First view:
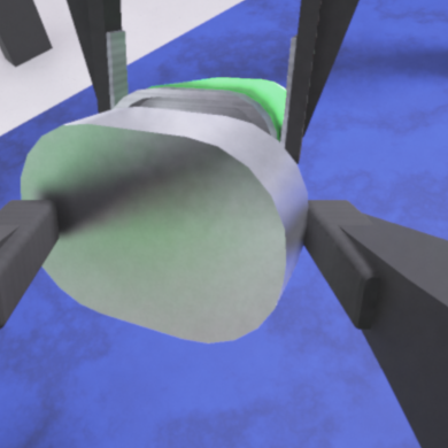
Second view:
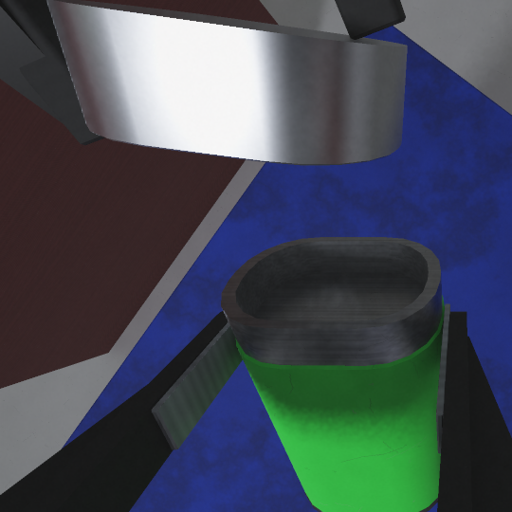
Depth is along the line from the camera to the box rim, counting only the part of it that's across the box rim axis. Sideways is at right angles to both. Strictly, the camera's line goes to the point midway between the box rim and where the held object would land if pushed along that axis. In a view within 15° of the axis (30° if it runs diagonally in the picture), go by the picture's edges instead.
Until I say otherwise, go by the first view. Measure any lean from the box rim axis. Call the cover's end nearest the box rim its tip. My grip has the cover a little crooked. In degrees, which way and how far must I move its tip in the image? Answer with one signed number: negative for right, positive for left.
8°

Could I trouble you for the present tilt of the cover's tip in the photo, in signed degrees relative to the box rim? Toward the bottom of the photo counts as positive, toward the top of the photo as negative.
-5°

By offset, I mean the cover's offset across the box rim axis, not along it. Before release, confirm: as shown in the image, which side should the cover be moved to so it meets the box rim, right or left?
Left

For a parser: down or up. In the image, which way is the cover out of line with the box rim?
down

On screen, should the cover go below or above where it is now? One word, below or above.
above
